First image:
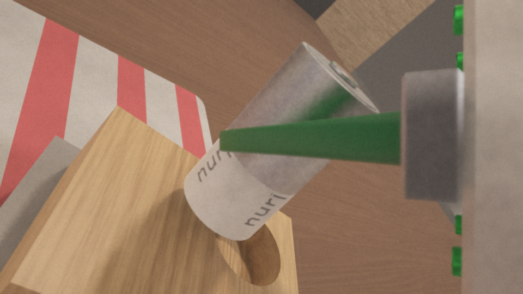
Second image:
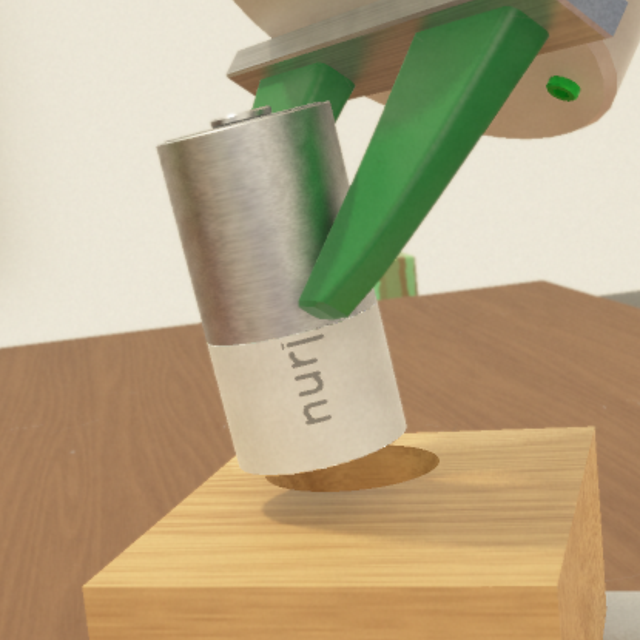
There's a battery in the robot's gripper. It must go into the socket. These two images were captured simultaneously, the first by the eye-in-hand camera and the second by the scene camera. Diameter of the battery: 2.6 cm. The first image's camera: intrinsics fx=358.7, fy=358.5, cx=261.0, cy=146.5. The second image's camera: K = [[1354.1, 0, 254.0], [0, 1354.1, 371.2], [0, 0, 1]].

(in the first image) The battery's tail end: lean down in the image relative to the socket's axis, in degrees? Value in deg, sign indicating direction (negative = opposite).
-7
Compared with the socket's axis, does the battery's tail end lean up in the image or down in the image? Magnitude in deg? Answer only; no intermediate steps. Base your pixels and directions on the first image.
up, 7°
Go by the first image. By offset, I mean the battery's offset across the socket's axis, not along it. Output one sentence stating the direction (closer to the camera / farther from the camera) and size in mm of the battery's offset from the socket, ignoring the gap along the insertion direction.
The battery is 11.7 mm closer to the camera.
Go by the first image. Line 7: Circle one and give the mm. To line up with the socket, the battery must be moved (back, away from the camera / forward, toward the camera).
Back, away from the camera, 11.7 mm
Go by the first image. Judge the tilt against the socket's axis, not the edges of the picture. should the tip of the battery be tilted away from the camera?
yes
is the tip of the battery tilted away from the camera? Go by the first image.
no
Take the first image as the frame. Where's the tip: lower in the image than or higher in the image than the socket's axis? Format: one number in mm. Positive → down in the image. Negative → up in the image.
-15.0
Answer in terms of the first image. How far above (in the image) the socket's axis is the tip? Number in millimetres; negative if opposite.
15.0
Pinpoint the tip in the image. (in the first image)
(220, 204)
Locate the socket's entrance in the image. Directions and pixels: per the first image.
(249, 242)
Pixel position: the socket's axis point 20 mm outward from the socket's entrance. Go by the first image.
(293, 212)
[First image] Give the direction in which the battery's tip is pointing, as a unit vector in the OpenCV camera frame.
[-0.64, 0.68, 0.35]
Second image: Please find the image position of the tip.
(323, 447)
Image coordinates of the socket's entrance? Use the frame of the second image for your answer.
(352, 467)
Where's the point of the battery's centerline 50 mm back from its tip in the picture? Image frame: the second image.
(242, 121)
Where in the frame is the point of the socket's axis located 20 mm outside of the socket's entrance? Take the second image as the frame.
(340, 348)
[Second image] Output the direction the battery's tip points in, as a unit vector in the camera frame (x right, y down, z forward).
[0.24, 0.95, 0.18]
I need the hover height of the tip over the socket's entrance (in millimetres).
8.4 mm
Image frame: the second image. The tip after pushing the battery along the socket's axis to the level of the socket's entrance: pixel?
(328, 500)
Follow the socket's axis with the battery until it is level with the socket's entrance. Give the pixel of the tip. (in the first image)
(203, 218)
